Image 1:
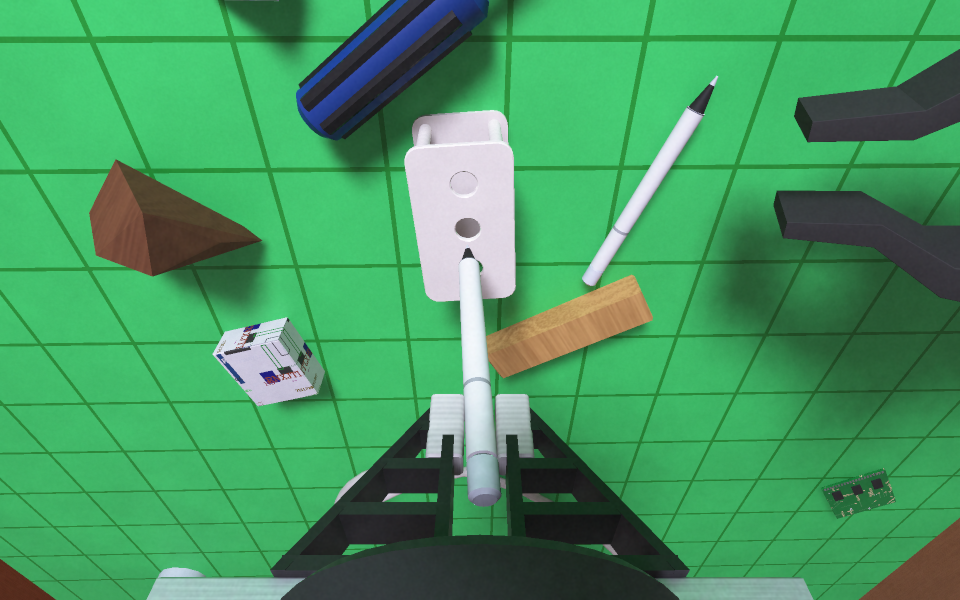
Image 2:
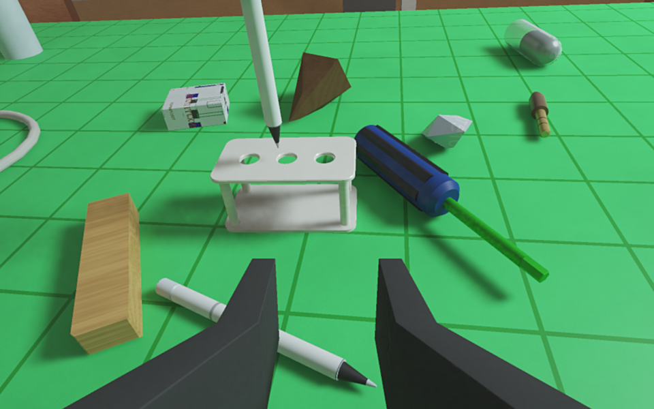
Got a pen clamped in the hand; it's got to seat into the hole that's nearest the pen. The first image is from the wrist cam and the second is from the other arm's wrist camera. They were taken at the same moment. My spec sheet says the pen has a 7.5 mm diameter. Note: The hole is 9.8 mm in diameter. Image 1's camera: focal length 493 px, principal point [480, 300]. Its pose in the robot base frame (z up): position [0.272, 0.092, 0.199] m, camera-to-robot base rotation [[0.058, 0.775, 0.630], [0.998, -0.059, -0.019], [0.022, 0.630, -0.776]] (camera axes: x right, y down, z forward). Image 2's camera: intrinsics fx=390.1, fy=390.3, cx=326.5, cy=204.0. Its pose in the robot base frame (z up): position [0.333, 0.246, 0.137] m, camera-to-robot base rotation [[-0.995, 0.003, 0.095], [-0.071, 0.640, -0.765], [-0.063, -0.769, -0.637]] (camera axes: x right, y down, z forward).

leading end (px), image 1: [467, 245]
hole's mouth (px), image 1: [467, 229]
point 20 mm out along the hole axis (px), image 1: [467, 259]
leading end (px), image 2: [278, 147]
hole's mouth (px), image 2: [286, 158]
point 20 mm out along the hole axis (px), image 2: [281, 121]
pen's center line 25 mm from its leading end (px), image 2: [269, 100]
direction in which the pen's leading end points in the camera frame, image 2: [0.08, 0.75, 0.66]
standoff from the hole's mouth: 5.7 mm
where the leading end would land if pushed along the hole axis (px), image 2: [279, 157]
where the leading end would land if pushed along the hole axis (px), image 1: [467, 237]
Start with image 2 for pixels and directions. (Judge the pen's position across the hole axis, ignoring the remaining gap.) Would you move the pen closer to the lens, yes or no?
Yes
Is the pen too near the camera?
No
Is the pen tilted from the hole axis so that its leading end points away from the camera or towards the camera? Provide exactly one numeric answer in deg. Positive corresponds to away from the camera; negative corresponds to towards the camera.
+2
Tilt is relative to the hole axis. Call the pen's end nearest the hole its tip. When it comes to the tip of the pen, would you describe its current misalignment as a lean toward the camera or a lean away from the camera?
Away
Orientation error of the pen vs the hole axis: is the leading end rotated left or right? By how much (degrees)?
1 degree right
